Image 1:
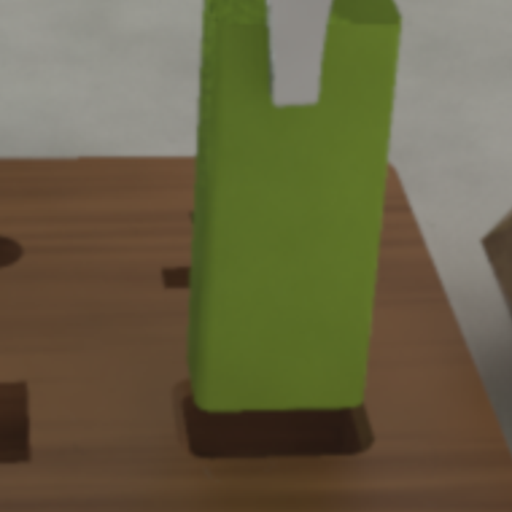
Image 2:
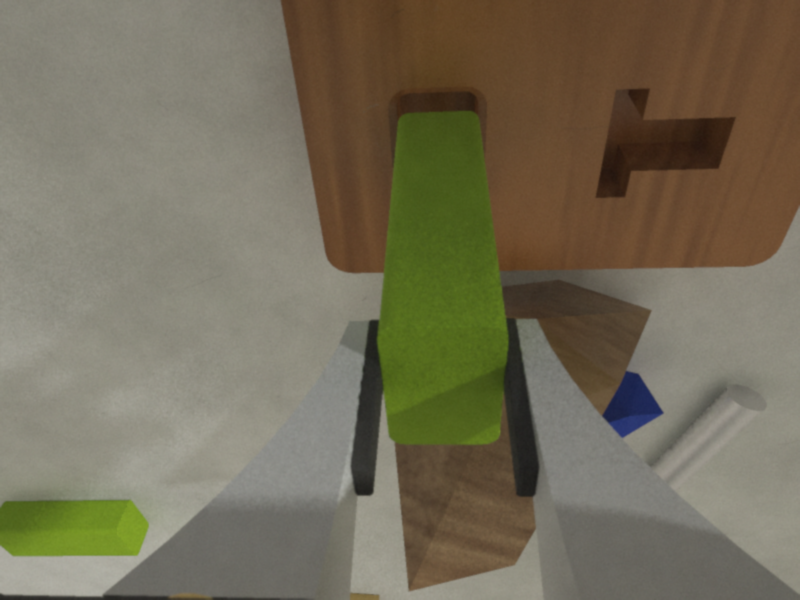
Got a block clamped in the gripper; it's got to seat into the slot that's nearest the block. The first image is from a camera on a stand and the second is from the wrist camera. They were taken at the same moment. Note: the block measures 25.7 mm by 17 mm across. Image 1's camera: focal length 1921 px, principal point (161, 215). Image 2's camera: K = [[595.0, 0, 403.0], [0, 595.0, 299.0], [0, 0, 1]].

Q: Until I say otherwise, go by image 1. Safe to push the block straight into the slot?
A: Yes. It's lined up and straight, so slide it straight in.
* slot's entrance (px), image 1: (271, 415)
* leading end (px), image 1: (273, 377)
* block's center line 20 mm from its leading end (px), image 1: (281, 266)
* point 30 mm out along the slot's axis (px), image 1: (284, 249)
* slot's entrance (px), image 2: (438, 152)
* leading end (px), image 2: (439, 167)
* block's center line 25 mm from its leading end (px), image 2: (440, 234)
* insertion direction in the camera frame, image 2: [0.04, -0.67, 0.74]
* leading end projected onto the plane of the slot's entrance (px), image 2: (439, 152)
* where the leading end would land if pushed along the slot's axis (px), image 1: (270, 414)
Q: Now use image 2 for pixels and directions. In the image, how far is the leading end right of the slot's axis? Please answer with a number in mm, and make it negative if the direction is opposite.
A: 0
